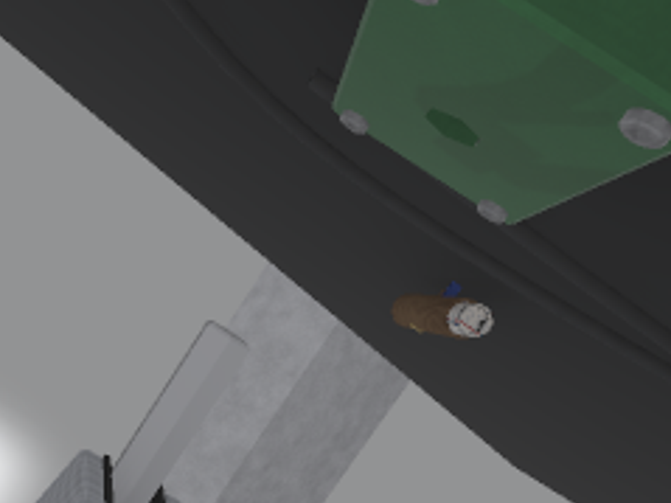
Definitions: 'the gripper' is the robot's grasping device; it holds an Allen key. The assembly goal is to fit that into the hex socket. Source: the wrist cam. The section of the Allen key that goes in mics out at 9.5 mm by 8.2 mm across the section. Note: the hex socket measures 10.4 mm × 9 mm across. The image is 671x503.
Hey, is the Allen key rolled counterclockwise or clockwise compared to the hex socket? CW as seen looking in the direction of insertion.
clockwise
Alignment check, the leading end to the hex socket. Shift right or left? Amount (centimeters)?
1.14 cm right
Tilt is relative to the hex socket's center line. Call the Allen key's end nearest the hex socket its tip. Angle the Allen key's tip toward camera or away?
away
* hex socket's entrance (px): (452, 128)
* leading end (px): (230, 332)
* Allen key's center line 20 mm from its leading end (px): (166, 430)
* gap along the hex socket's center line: 4.46 cm
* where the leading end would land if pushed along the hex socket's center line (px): (387, 93)
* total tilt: 3.8°
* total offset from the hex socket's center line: 1.18 cm
